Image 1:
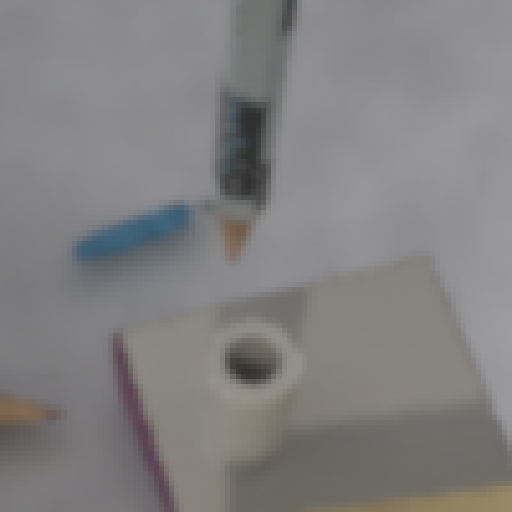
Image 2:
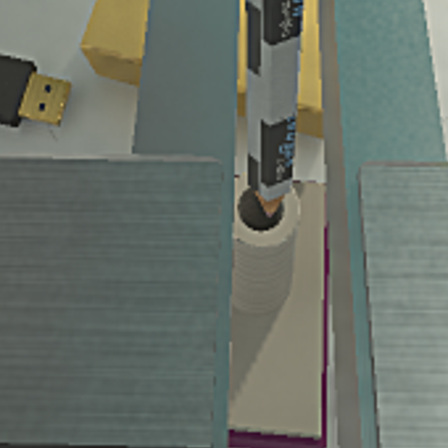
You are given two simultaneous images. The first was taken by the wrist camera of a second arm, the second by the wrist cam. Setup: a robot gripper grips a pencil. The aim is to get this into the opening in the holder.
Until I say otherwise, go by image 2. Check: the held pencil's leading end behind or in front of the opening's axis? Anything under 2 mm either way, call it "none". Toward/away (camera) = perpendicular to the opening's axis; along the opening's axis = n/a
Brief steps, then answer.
Image 2: leading end at (270, 214), opening at (260, 207)
Image 1: leading end at (231, 261), opening at (252, 360)
Let g be the gap along the axis, d the offset away from image 2's camera, and s the offset to the right in image 2
s ≈ 2.1 mm
In image 2 it looks -1.3 mm out along the axis: 0.43 g + 0.9 d - 0.01 s = -1.3
In image 1 it looks 17.3 mm out along the axis: 0.47 g - 0.79 d - 0.4 s = 17.3
Solving: g = 20.1 mm, d = -11.0 mm
Final answer: In front
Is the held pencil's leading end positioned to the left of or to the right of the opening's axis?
Right
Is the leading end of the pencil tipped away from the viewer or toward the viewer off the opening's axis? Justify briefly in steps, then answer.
If it were straight, the pencil would be seen about 25° from end-on
It's seen about 22° from end-on
Its rear end leans 25 - 22 = 3° toward the viewer, so its leading end points away from the viewer
Final answer: Away
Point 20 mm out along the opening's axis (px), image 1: (261, 309)
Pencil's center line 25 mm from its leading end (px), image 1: (241, 177)
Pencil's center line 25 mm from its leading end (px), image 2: (271, 161)
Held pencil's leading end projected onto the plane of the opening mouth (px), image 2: (267, 257)
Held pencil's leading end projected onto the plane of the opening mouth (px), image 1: (224, 314)
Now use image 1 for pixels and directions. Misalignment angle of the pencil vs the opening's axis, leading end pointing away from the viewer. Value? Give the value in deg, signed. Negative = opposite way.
-4
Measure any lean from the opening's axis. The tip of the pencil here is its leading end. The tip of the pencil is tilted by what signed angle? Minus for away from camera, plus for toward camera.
+4°
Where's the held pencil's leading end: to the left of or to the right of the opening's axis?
Left
